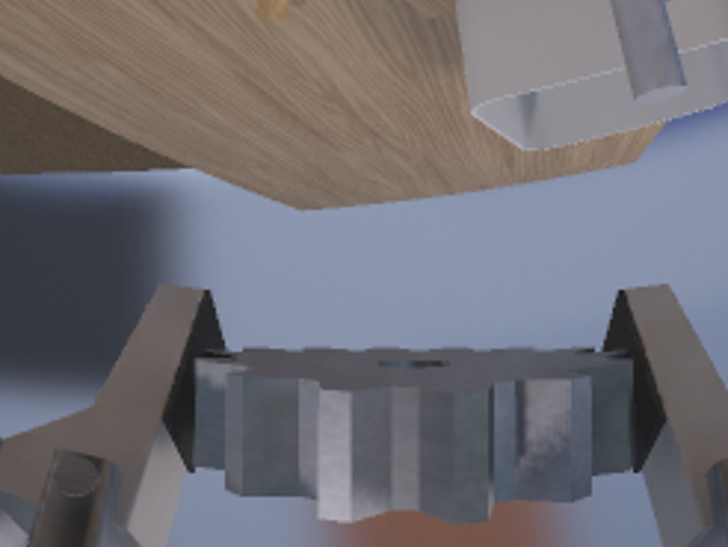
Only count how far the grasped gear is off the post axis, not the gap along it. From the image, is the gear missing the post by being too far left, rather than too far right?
Yes
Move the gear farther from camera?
Yes
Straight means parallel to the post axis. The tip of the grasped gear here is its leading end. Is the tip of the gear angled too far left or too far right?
Too far right
